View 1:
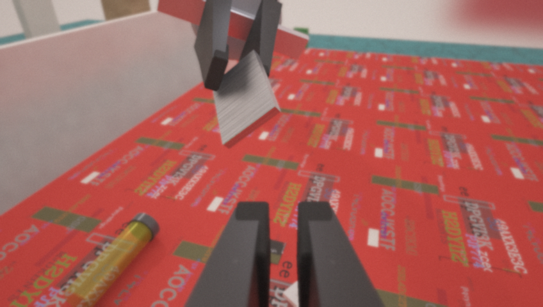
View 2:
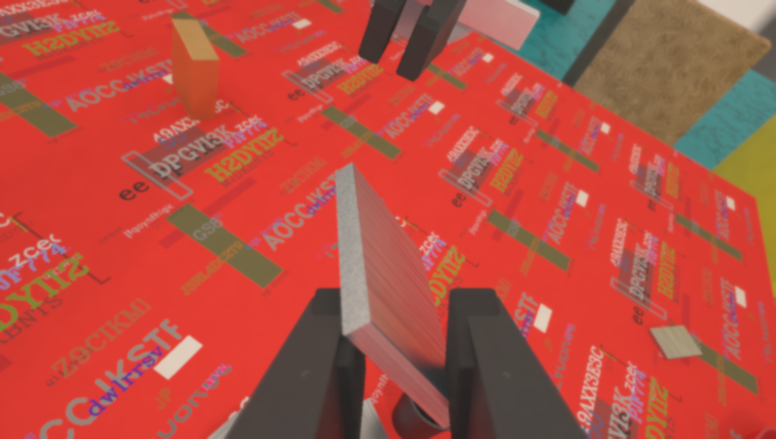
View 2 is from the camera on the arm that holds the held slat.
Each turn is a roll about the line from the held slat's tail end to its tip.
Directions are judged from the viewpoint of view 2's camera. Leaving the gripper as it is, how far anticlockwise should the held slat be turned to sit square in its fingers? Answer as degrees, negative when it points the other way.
-30.6

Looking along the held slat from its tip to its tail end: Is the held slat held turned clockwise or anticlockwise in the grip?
clockwise

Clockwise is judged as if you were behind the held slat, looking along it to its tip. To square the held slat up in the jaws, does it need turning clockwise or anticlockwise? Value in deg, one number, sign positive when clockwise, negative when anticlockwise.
30.6

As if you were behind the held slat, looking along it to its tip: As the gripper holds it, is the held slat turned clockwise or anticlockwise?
anticlockwise
